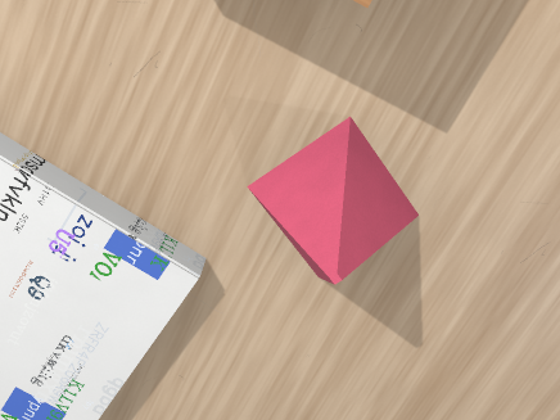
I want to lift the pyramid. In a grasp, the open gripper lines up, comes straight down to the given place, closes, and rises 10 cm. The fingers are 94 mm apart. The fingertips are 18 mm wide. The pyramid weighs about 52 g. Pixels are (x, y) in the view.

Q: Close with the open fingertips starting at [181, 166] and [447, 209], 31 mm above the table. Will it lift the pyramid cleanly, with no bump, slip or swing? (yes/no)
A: no
